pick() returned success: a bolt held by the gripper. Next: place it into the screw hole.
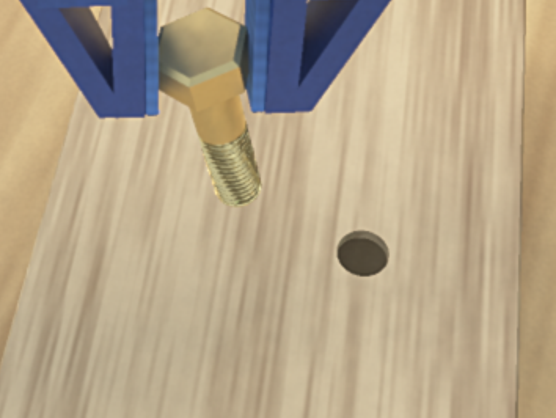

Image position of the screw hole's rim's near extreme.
(360, 276)
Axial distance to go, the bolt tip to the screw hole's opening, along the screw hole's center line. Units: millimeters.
23.9 mm
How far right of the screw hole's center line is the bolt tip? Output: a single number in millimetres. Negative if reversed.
-14.7
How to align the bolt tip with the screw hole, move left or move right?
right
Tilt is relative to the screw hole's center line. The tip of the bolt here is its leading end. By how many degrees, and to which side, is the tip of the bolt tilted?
9° to the right
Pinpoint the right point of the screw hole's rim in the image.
(389, 256)
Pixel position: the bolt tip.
(238, 188)
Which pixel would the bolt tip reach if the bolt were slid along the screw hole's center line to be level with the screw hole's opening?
(238, 284)
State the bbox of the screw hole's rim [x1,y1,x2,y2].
[336, 230, 389, 276]
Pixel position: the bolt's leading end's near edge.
(235, 207)
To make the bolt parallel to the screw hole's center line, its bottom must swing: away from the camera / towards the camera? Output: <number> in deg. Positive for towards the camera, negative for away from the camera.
-1
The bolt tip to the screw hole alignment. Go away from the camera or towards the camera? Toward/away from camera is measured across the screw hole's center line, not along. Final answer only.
away
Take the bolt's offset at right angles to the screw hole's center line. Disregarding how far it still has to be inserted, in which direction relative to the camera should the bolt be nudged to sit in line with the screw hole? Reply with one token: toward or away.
away
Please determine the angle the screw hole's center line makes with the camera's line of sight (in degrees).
27°
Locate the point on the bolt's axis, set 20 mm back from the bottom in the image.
(205, 69)
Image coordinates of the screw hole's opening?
(362, 253)
